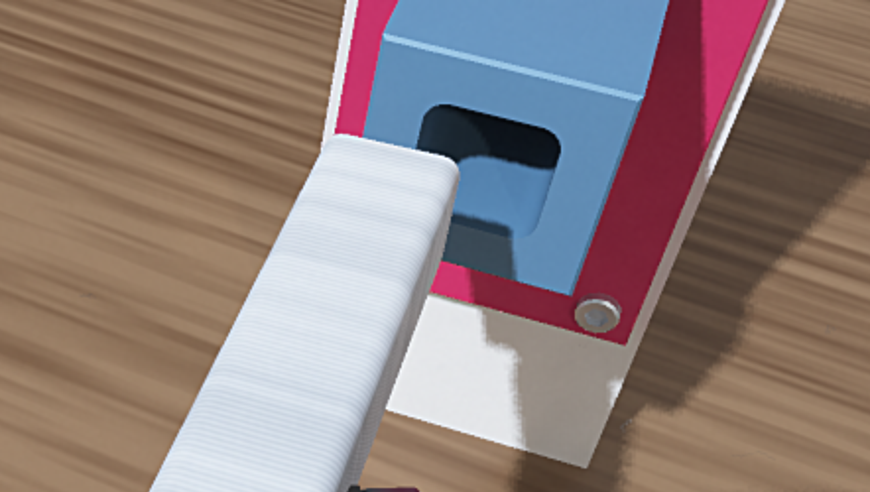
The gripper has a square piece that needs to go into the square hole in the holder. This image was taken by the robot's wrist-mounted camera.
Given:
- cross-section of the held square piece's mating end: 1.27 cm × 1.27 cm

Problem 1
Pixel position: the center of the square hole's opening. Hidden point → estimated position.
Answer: [480, 173]

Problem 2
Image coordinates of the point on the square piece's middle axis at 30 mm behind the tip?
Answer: [294, 407]

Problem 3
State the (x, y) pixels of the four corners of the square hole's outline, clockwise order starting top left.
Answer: [427, 98], [567, 133], [531, 244], [401, 209]

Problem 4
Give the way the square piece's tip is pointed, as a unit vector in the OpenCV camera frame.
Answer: [0.35, -0.67, 0.65]

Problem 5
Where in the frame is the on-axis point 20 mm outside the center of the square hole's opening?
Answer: [436, 295]

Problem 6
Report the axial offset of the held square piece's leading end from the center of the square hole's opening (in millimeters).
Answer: 15.0 mm

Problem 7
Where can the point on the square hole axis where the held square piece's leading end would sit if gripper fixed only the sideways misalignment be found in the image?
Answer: [448, 263]

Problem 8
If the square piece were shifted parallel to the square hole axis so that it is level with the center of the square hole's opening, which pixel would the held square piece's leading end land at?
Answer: [421, 115]

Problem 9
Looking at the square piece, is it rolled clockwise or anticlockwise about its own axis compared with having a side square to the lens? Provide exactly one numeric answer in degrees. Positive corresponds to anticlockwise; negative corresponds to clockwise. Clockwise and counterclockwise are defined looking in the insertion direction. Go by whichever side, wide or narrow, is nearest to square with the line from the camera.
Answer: 11.1

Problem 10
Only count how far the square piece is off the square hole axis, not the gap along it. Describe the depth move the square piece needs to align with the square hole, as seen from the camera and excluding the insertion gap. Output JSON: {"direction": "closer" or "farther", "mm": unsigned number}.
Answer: {"direction": "farther", "mm": 4.1}

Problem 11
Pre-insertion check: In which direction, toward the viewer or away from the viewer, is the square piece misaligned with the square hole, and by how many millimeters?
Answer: Toward the viewer, 4.1 mm

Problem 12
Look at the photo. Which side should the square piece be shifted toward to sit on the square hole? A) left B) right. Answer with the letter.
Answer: B

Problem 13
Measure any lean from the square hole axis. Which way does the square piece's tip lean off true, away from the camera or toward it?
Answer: Away

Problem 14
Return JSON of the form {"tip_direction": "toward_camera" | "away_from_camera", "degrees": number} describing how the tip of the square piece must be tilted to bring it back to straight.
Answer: {"tip_direction": "toward_camera", "degrees": 2.5}

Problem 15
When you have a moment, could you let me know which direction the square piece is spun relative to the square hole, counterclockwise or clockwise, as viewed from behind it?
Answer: Counterclockwise
